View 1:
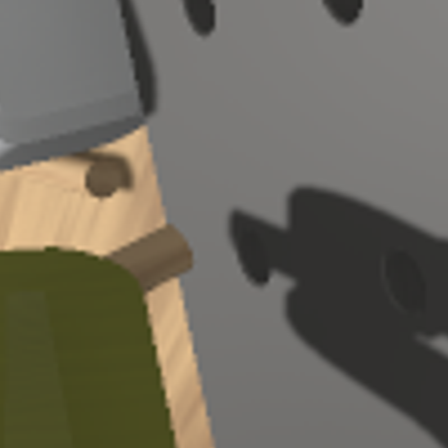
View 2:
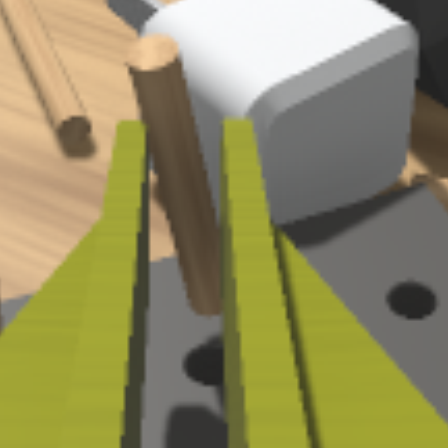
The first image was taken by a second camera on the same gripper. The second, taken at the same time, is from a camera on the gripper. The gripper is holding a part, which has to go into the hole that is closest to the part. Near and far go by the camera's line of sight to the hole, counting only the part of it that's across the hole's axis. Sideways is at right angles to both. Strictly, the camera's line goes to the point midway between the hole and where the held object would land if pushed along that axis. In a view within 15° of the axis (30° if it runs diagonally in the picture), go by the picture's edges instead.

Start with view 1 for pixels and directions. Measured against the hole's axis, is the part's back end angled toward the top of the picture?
no
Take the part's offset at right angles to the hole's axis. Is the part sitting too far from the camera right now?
Yes
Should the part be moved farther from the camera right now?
No
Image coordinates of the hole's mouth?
(252, 257)
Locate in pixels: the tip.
(178, 246)
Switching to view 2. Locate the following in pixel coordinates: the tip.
(211, 298)
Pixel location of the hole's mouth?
(210, 364)
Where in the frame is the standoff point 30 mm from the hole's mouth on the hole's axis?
(214, 151)
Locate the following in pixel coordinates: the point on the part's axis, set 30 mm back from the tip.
(162, 94)
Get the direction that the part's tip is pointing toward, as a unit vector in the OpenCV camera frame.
[0.18, 0.83, 0.53]
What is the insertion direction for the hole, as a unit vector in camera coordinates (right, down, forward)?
[0.02, 0.87, 0.49]
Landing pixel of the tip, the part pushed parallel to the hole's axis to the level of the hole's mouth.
(210, 327)
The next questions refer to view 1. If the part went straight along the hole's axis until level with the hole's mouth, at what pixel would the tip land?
(222, 232)
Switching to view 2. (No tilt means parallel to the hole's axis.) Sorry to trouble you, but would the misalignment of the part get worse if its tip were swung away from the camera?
Yes
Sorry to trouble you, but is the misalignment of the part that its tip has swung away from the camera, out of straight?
Yes
